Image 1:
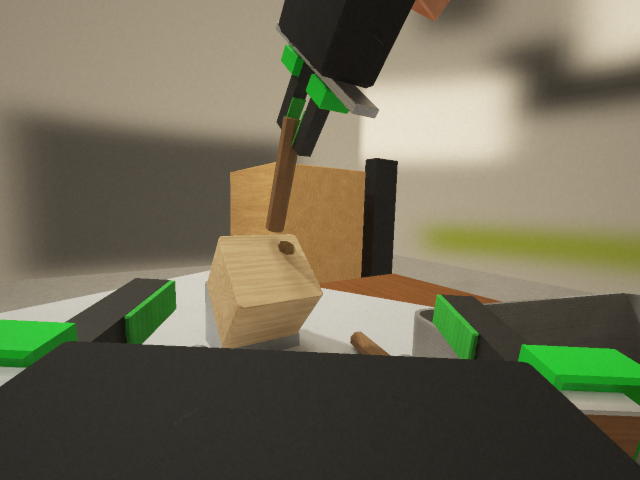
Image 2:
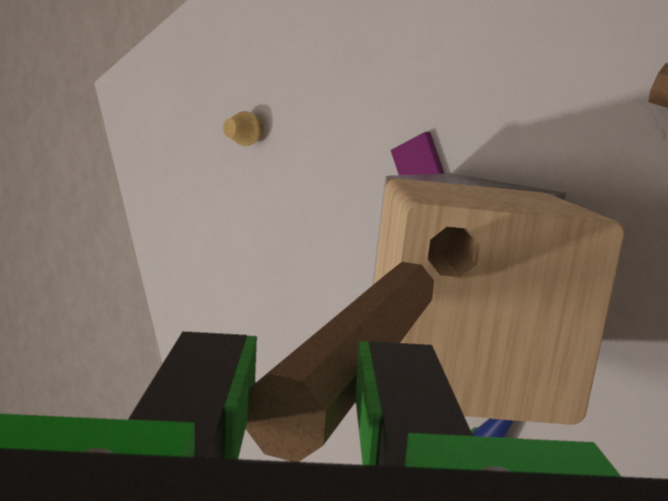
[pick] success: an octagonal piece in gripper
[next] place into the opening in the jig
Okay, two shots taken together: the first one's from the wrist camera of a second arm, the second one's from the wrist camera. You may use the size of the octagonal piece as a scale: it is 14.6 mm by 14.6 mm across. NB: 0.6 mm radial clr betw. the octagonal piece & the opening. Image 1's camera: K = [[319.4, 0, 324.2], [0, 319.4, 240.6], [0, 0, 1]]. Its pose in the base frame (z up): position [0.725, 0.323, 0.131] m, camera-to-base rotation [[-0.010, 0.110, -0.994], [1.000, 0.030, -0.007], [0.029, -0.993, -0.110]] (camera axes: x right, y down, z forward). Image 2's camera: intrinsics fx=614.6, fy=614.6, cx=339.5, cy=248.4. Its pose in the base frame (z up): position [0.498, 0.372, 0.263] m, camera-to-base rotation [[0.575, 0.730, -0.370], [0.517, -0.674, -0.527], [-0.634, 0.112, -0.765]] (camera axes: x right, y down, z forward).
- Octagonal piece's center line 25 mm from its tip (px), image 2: (387, 308)

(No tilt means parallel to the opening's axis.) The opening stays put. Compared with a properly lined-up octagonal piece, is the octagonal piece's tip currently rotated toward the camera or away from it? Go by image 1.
The tip is rotated 17° toward the camera.
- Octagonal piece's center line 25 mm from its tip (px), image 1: (279, 201)

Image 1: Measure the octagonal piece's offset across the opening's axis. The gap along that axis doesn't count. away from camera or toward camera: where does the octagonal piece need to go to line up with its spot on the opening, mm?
toward camera, 5.7 mm

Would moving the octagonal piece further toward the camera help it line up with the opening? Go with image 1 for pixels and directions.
Yes

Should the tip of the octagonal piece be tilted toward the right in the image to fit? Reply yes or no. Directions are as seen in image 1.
no

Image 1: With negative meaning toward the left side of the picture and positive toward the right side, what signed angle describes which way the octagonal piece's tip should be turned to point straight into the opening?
-12°
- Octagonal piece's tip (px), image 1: (274, 229)

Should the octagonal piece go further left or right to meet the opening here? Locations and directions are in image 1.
right

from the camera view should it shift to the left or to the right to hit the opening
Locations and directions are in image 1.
to the right
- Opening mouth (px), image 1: (286, 247)
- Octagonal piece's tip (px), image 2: (409, 286)
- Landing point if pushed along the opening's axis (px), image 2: (405, 278)
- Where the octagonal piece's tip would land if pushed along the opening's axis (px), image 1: (271, 236)
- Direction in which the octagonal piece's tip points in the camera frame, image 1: [-0.22, 0.90, 0.39]
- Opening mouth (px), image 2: (453, 252)
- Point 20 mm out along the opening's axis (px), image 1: (294, 231)

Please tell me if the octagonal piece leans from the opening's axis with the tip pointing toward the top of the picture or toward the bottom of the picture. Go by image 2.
Down

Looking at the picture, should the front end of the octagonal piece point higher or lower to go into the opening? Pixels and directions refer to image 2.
higher

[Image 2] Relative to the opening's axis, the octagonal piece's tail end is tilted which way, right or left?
Left
